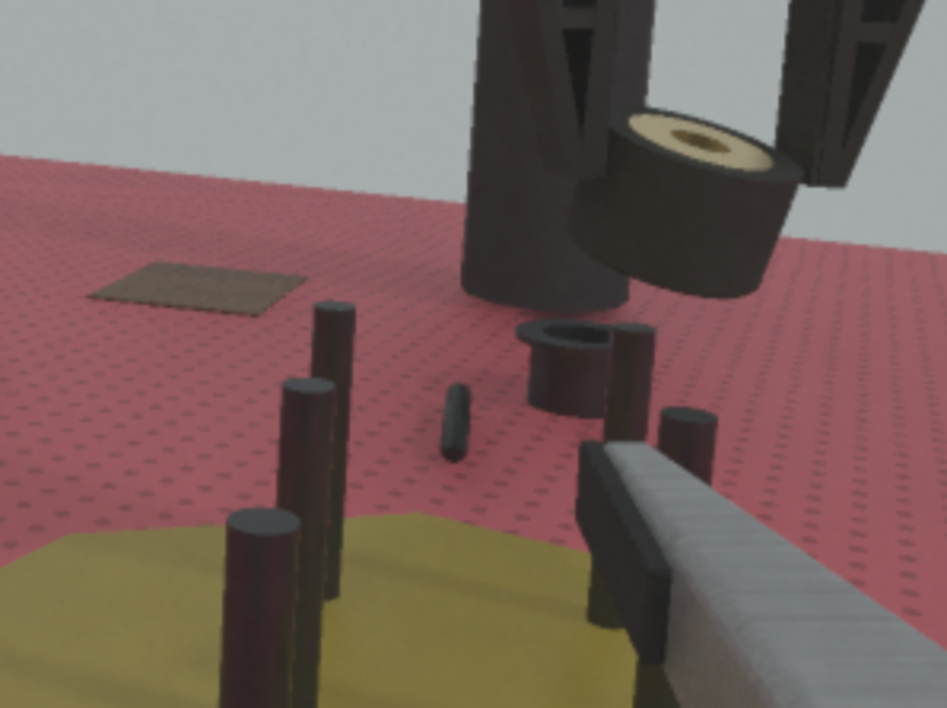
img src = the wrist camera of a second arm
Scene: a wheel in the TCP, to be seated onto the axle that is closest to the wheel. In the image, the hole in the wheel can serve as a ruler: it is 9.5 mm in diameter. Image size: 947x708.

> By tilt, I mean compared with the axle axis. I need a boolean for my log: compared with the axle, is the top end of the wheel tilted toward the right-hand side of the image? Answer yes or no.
yes
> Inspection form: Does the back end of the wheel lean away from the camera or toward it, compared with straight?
The back end leans 9° toward the camera.
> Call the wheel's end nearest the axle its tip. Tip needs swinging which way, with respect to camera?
Toward the camera.
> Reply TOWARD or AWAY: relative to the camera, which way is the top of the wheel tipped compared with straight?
TOWARD
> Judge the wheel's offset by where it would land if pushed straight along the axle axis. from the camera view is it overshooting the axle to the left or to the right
to the right
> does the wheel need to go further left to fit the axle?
yes
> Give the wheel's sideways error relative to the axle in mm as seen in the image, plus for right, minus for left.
+2.8 mm
